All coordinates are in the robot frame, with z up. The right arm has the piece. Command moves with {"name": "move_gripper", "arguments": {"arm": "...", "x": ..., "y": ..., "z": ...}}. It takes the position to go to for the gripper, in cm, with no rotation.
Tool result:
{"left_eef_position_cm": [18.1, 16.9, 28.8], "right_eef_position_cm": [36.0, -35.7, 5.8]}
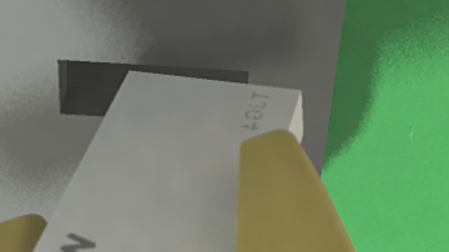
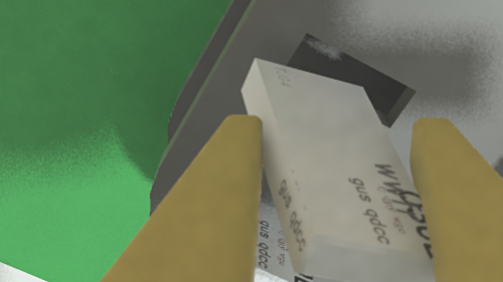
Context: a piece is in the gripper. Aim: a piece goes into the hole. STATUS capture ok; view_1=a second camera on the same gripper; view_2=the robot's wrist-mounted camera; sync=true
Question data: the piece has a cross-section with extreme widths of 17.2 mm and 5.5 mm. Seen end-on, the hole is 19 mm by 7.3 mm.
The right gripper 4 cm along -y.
{"name": "move_gripper", "arguments": {"arm": "right", "x": 36.0, "y": -39.7, "z": 5.8}}

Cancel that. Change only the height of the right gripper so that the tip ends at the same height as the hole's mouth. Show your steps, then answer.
Now at [36.0, -35.7, 5.8]
Move by [0.0, 0.0, -0.3]
x: 36.0 + 0.0 = 36.0
y: -35.7 + 0.0 = -35.7
z: 5.8 - 0.3 = 5.5
=> {"name": "move_gripper", "arguments": {"arm": "right", "x": 36.0, "y": -35.7, "z": 5.5}}
